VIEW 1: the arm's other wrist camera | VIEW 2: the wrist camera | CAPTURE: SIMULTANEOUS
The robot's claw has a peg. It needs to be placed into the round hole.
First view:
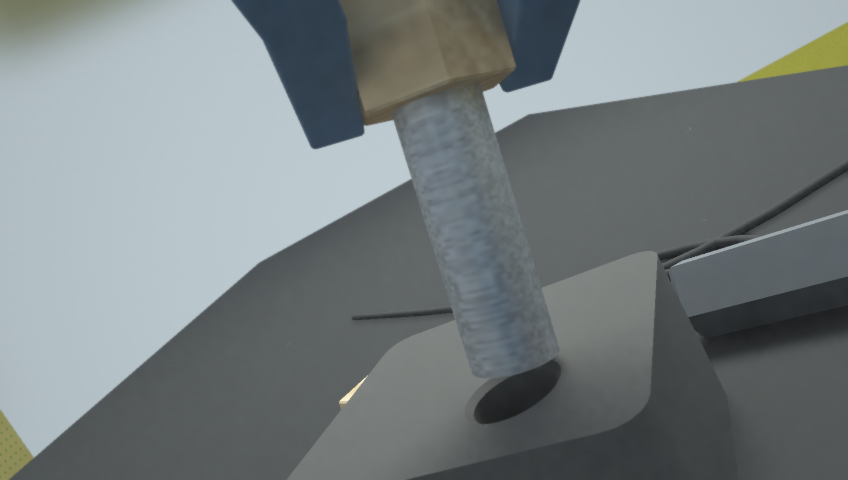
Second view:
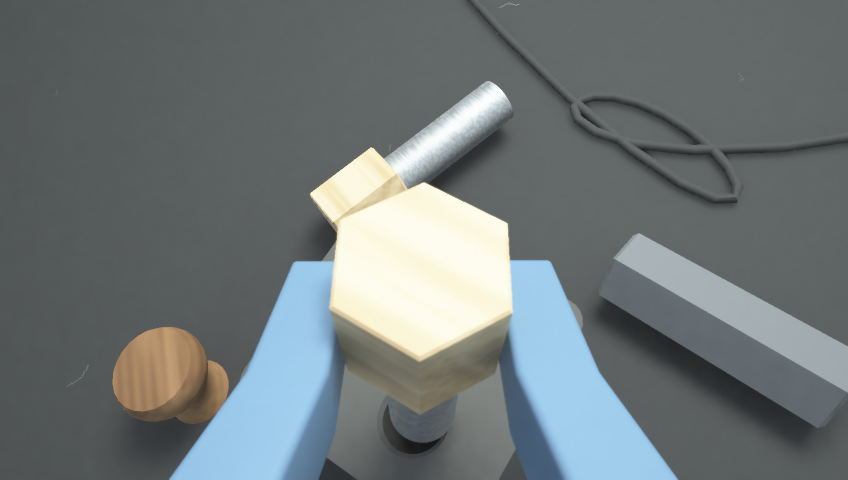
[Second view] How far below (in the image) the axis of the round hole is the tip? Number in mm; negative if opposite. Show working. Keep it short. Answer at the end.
Tip at [422, 409], round hole at [412, 419]
Gap along the axis ≈ 3.9 mm
Pushed straight in, it lands at [425, 412]
Its miss has a component of 6.0 px up in the image
Scale that way ≈ 4.05 px/mm
Offset = 6.0 / 4.05 = 1.5 mm
Answer: -1.5

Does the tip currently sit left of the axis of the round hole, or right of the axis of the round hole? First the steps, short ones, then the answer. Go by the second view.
Tip at [422, 409], round hole at [412, 419]
Gap along the axis ≈ 3.9 mm
Pushed straight in, it lands at [425, 412]
Its miss has a component of 12.7 px right
Scale that way ≈ 3.9 px/mm
Offset = 12.7 / 3.9 = 3.3 mm
Answer: Right

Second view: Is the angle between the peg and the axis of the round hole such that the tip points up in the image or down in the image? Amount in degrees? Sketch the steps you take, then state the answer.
Tip at [422, 409]
50 mm back along its center line: [422, 328]
If it were straight, that would be at [363, 346]
The difference has a component of 15.8 px up in the image
At about 5.36 px/mm, that's 15.8 / 5.36 = 2.9 mm
Its back end leans asin(2.9 / 50) = 3° that way, so its tip points down in the image
Answer: 3° down

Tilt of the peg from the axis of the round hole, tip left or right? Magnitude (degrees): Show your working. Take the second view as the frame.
Tip at [422, 409]
50 mm back along its center line: [422, 328]
If it were straight, that would be at [363, 346]
The difference has a component of 57.1 px right
At about 5.43 px/mm, that's 57.1 / 5.43 = 10.5 mm
Its back end leans asin(10.5 / 50) = 12° that way, so its tip points left
Answer: 12° left
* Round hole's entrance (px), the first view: [511, 389]
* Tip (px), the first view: [515, 359]
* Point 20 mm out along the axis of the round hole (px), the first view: [458, 293]
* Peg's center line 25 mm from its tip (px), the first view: [474, 225]
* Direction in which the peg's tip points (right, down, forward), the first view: [0.30, 0.95, 0.06]
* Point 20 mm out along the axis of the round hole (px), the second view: [392, 400]
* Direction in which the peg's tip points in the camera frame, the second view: [0.01, 0.52, 0.86]
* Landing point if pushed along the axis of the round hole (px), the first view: [524, 377]
